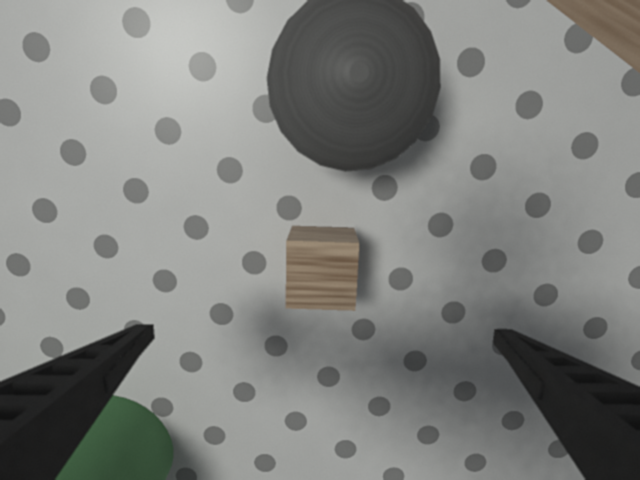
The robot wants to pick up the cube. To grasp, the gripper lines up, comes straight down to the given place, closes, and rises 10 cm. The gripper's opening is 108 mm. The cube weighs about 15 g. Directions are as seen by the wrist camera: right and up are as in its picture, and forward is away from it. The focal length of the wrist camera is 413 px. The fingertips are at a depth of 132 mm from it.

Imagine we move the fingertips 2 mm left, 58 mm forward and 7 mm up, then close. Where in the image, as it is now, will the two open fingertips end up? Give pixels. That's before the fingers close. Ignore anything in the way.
(201, 289) and (436, 292)

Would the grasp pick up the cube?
Yes.
